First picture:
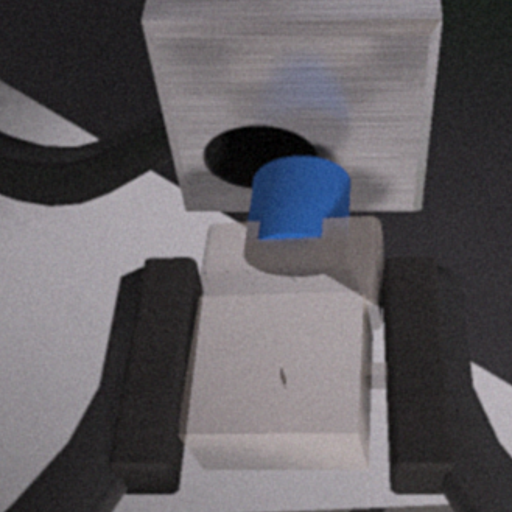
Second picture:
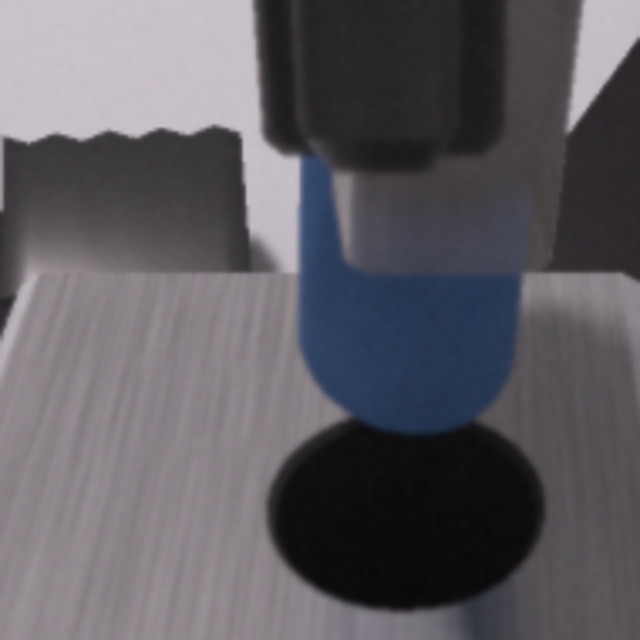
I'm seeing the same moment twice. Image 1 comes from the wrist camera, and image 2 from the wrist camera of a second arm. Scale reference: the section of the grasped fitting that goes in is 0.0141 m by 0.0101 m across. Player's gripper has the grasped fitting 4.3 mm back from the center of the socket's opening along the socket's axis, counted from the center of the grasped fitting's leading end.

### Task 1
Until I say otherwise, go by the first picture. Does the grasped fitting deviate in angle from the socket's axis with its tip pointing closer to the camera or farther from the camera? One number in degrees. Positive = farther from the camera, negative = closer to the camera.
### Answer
-4

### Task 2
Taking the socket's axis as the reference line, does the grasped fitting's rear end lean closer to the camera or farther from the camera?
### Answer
farther

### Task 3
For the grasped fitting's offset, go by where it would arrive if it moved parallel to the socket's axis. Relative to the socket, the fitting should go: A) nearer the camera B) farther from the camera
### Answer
B

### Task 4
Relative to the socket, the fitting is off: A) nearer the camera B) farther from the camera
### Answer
A

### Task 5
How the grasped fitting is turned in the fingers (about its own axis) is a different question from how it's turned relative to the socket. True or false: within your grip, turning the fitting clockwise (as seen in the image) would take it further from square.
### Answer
False

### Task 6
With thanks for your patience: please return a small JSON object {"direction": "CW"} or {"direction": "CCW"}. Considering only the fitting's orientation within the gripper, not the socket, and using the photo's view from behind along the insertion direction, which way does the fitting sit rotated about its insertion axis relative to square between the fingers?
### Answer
{"direction": "CCW"}

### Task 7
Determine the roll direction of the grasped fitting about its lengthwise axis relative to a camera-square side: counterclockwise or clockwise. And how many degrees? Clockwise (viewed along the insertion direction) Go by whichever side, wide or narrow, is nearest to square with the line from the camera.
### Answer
14° counterclockwise

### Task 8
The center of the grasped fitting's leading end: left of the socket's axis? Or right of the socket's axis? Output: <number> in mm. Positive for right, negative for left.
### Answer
6.1

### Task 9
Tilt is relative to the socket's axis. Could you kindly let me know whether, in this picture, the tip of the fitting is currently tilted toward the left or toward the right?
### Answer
The tip is tilted toward the right.

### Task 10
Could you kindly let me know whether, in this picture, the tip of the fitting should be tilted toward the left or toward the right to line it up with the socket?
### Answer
The tip should be tilted toward the left.

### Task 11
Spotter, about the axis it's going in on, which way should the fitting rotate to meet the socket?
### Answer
Clockwise

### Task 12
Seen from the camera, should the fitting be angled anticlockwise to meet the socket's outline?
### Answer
No
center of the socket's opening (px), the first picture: x=260, y=158
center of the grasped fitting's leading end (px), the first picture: x=302, y=179
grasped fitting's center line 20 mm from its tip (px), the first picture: x=290, y=297
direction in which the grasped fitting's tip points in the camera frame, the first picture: [0.05, -0.85, 0.53]
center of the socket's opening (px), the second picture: x=405, y=502
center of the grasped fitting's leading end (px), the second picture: x=404, y=351
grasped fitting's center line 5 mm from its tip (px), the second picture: x=411, y=252
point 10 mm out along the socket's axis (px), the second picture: x=402, y=299
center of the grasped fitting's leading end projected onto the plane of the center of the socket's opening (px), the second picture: x=405, y=431
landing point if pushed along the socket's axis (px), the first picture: x=303, y=158

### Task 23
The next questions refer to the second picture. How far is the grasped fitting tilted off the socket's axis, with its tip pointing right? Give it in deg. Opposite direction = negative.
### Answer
-4

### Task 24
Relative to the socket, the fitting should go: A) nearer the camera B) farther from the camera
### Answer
A

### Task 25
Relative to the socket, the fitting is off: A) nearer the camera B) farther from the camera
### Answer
B
